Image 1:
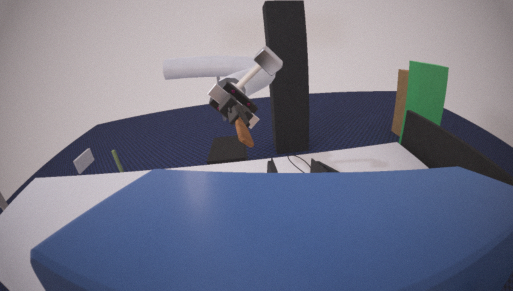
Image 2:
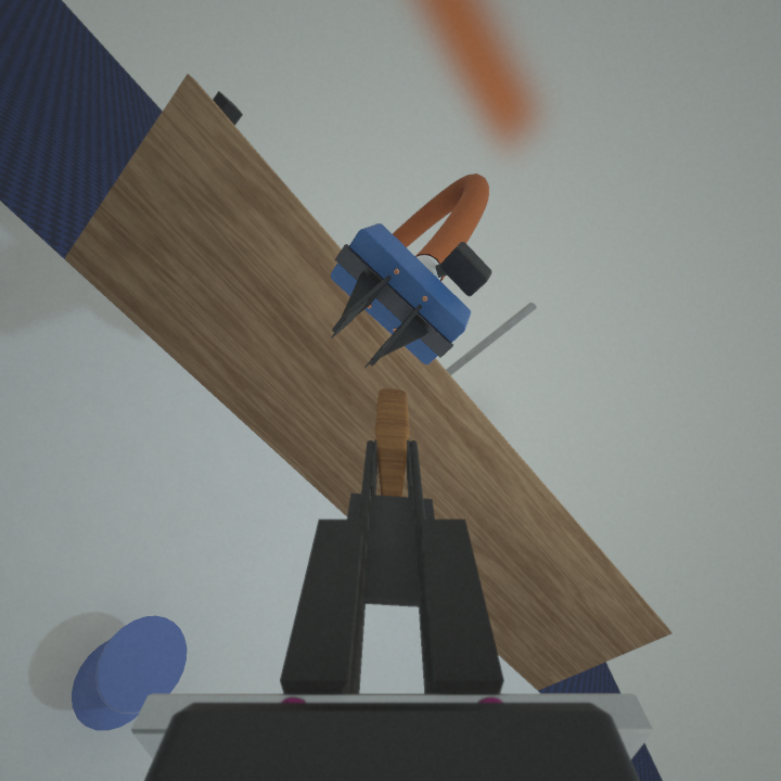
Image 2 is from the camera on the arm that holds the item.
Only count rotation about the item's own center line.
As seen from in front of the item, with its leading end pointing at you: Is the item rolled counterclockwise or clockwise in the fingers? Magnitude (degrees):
Counterclockwise, 5.1°
